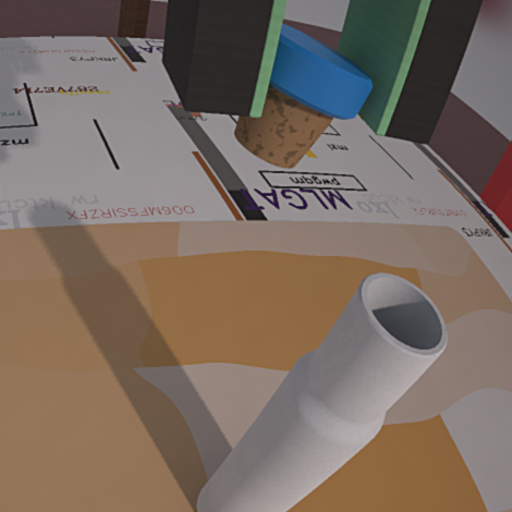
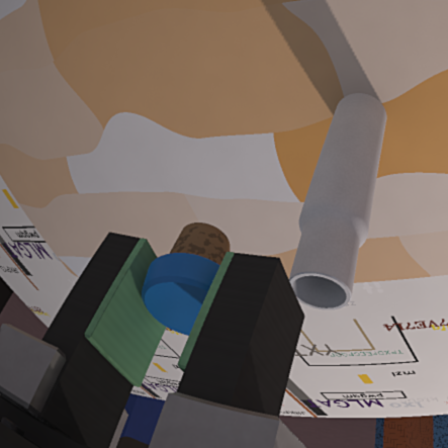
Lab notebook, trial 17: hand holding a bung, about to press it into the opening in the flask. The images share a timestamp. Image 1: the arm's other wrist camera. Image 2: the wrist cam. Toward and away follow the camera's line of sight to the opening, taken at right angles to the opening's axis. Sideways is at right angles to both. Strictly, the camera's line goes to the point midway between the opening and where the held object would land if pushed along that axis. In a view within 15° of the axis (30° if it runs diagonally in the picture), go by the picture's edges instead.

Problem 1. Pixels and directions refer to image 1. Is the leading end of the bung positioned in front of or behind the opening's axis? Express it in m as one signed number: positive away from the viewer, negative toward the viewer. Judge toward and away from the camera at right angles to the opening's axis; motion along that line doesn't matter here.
0.0111
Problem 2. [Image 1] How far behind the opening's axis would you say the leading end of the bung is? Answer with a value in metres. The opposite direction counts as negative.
0.0111
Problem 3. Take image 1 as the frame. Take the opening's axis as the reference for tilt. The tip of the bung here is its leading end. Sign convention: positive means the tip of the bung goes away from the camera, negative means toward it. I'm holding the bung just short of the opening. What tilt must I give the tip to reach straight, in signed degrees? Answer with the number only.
7
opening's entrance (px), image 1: (405, 311)
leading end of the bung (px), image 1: (265, 147)
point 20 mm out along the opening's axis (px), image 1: (461, 231)
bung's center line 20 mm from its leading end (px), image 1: (310, 62)
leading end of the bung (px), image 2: (205, 241)
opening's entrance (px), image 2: (319, 292)
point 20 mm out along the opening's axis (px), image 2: (308, 346)
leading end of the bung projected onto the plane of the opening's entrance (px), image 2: (217, 215)
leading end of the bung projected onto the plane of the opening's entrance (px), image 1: (251, 187)
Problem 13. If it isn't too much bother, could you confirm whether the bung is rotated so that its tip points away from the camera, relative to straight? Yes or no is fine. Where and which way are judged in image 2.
Yes
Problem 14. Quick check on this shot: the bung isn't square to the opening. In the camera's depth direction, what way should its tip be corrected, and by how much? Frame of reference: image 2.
Toward the camera, 5°
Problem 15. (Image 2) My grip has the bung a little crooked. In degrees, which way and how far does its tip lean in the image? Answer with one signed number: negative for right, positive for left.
9°
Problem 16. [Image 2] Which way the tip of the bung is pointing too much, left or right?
It points too much to the left.
